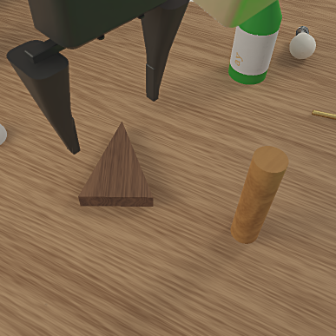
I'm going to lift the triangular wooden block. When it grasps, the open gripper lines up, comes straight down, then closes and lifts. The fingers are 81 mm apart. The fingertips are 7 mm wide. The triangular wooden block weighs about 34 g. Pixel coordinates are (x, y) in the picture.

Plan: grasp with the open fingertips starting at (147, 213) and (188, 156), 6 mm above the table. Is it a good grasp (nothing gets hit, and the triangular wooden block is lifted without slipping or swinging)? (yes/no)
no
